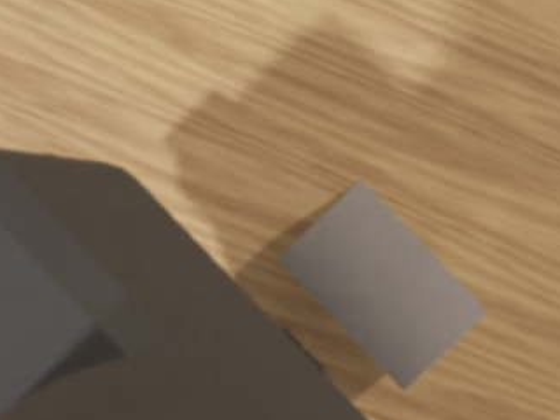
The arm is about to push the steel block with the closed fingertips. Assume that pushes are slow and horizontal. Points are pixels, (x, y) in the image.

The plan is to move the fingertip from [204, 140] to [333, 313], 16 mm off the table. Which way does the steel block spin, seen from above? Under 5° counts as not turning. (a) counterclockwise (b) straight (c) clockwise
a
